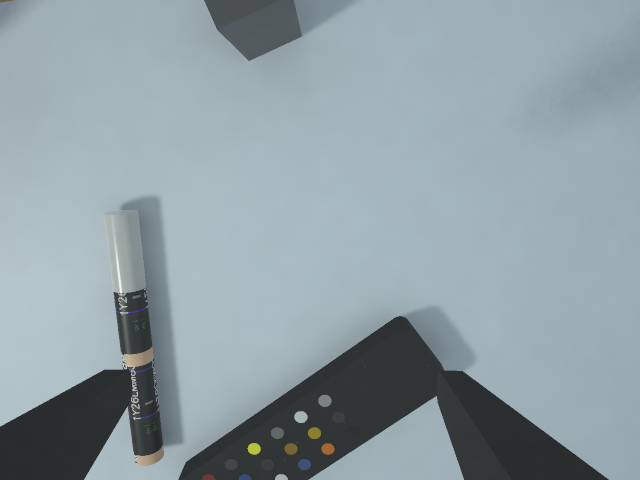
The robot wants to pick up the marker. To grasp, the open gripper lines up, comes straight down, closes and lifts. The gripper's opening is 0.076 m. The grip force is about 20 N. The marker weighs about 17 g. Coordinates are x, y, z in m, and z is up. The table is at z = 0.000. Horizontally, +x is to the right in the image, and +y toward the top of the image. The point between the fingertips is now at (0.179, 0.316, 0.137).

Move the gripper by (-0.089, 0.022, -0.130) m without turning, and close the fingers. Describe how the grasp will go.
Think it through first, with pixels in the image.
Open fingertips: (55, 211) and (204, 212)
Their height above the table: 0.006 m
Way in: clear.
The fingers overlap it by 0.010 m from their tips.
Width at the pads: 0.015 m
Once gripped, the pads press on it head-on.
Weight: about 17 g
Center of mass: (135, 340), 0.069 m horizontally from the middle of where it's gripped
The pads can hold that.
Answer: It's held firmly, and lifts cleanly.
